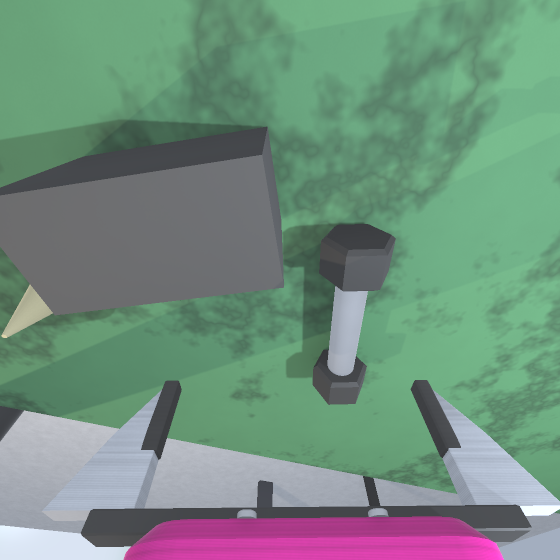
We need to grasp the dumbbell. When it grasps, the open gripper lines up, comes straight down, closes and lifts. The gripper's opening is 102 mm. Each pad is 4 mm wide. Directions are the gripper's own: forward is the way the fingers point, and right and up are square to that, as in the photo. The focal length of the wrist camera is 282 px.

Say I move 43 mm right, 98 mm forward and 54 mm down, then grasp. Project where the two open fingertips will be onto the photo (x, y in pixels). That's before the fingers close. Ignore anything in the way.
[277, 321] and [398, 322]

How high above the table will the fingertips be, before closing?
18 mm

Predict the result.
It's held firmly, and lifts cleanly.
